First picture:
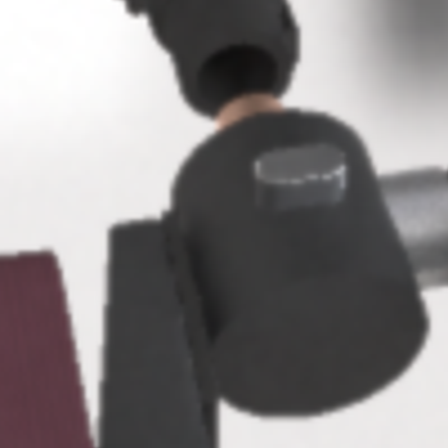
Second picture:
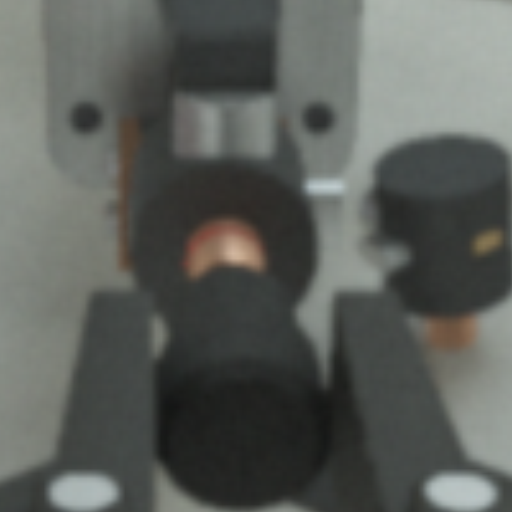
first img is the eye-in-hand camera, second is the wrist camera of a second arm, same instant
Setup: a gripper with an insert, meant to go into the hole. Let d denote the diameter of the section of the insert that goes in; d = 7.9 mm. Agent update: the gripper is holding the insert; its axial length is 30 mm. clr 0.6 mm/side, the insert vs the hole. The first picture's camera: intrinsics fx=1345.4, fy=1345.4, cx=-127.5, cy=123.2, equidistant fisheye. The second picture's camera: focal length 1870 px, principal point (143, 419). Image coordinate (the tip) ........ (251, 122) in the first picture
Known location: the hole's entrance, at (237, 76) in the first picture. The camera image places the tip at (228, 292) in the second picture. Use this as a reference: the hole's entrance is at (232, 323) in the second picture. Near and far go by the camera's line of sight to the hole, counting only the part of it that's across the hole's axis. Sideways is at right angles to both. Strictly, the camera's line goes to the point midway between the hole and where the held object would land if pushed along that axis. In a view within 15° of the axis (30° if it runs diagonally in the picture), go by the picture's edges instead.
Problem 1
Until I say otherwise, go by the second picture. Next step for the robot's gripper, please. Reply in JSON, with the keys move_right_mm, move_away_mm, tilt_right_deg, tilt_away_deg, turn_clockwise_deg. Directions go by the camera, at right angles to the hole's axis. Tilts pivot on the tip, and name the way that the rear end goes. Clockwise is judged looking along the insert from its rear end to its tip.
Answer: {"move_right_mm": 0.1, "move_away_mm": 0.0, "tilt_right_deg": 0, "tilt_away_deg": 0, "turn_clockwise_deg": 0}
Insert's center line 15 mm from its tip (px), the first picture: (283, 227)
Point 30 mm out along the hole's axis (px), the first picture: (301, 289)
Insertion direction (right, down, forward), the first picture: [0.00, -0.66, 0.75]
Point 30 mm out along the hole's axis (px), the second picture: (221, 206)
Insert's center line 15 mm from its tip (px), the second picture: (222, 233)
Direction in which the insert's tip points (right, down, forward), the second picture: [0.00, 0.48, -0.87]
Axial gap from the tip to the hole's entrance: 7.2 mm
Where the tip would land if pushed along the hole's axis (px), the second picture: (231, 323)
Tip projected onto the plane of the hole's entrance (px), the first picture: (237, 77)
